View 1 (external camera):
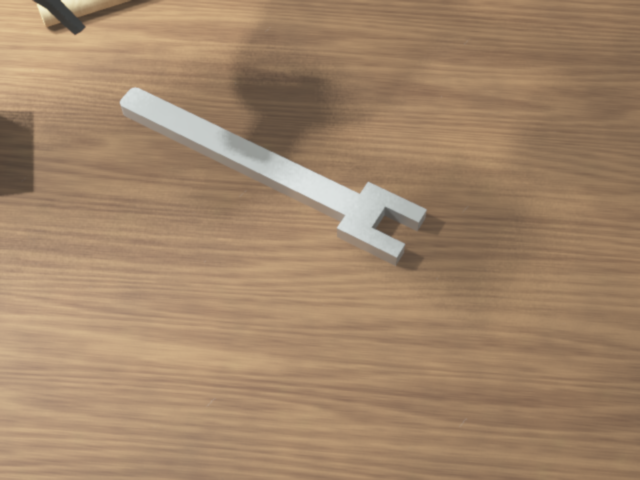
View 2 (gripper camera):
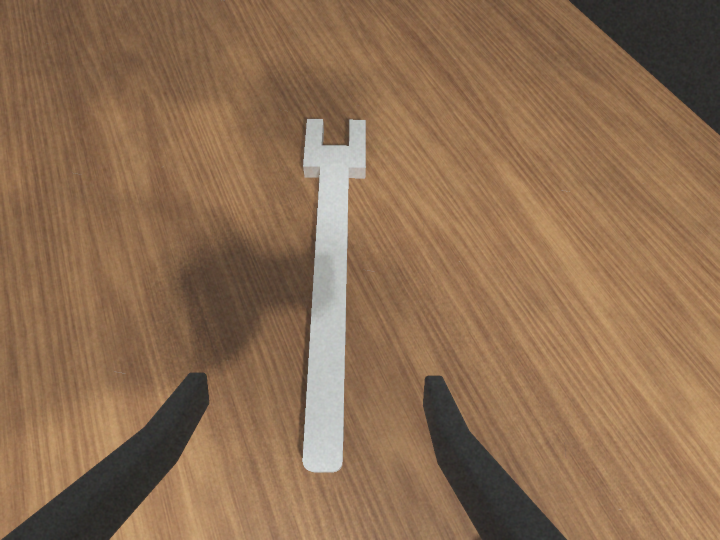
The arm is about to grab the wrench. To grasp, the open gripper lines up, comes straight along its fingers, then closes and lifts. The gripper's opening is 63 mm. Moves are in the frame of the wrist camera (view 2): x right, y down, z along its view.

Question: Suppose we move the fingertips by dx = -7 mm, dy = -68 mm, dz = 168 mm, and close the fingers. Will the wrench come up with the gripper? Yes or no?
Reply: Yes
